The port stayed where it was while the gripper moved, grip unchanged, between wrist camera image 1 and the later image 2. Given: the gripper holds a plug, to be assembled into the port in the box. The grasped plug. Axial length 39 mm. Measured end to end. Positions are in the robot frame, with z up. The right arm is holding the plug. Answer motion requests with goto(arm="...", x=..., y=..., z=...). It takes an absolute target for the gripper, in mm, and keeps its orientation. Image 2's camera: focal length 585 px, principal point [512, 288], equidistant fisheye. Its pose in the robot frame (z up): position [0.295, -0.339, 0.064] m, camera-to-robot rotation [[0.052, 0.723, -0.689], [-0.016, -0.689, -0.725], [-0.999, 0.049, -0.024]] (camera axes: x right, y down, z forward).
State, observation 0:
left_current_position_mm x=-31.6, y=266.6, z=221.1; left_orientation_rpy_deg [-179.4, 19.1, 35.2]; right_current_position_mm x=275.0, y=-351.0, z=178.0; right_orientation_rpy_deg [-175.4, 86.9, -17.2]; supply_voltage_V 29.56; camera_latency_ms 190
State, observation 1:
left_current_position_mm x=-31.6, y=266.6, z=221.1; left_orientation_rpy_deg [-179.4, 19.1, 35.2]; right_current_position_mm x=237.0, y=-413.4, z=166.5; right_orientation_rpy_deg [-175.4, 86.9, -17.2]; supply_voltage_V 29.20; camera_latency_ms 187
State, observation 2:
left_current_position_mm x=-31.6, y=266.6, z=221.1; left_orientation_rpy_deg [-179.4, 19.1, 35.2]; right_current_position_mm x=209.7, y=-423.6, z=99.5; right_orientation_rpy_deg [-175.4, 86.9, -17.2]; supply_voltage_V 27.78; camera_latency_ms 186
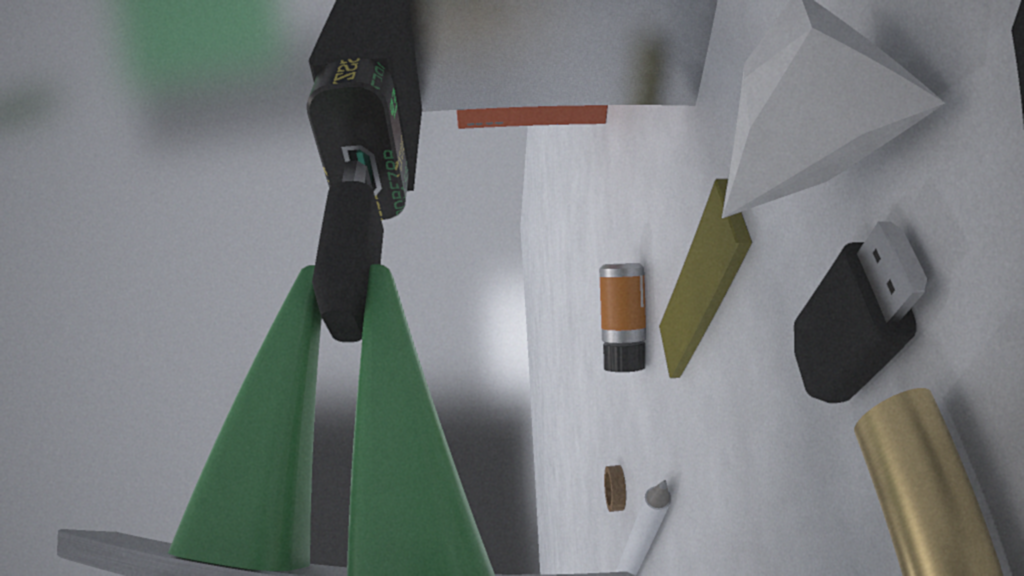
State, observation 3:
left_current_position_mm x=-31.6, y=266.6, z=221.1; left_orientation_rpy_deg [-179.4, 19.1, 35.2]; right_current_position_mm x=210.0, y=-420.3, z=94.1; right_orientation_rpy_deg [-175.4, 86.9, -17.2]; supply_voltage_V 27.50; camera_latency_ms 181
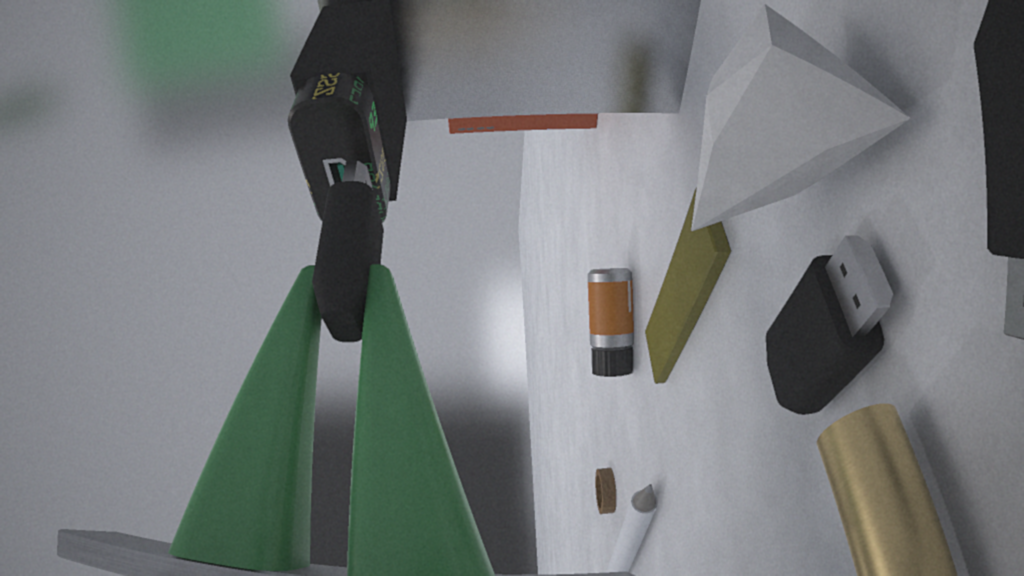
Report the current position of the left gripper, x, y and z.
x=-31.6, y=266.6, z=221.1
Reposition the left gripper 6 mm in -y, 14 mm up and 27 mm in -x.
goto(arm="left", x=-58.6, y=260.6, z=235.1)
